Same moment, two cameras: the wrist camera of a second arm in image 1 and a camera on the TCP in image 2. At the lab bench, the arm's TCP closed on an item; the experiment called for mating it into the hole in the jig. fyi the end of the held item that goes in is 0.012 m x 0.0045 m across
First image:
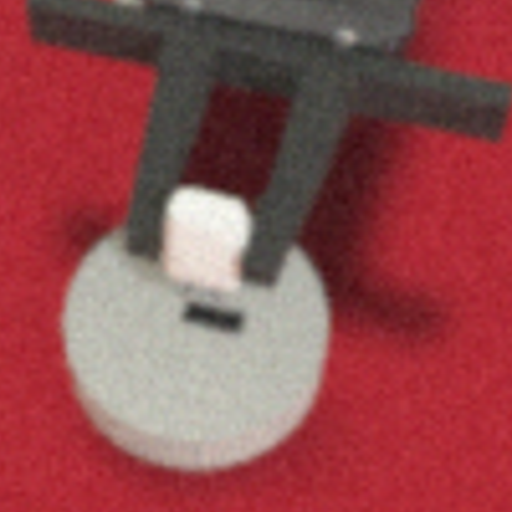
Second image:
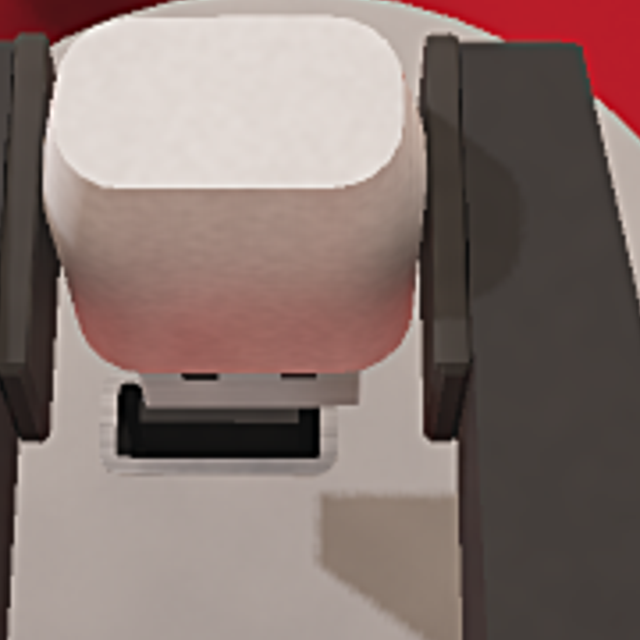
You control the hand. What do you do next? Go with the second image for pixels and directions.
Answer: Shift the item 2.2 mm to the left. Then guide it straight in.
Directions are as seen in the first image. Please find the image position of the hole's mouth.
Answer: x=213, y=317
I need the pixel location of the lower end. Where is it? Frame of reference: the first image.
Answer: x=204, y=295
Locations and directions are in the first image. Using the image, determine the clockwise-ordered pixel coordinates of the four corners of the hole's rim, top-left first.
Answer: x=190, y=301, x=243, y=315, x=237, y=333, x=184, y=319
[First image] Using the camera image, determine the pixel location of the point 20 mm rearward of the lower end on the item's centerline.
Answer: x=205, y=246
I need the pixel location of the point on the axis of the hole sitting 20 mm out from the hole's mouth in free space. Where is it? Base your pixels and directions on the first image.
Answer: x=214, y=271
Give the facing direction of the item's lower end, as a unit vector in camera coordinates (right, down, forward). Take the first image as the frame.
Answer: [0.01, 0.58, 0.81]
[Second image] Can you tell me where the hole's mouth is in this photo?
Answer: x=218, y=421
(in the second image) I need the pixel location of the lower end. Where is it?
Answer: x=253, y=369
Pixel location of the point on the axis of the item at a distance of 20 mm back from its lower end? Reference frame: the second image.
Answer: x=240, y=226
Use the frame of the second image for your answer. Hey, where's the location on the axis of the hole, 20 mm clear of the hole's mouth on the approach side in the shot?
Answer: x=204, y=289
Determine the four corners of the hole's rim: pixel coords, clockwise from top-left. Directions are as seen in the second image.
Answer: x=118, y=383, x=320, y=384, x=320, y=459, x=114, y=457
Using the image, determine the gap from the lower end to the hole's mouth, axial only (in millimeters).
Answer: 8.6
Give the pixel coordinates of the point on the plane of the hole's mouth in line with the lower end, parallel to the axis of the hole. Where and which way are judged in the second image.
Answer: x=256, y=421
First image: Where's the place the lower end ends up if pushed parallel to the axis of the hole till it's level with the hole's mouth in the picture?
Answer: x=203, y=314
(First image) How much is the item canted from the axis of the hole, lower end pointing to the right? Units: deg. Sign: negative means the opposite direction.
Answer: -0.8
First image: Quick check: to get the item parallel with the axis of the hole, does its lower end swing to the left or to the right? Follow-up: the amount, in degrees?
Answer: 0.8° right
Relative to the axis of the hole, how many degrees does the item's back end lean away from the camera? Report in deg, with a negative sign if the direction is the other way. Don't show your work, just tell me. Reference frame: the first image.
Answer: +1.1
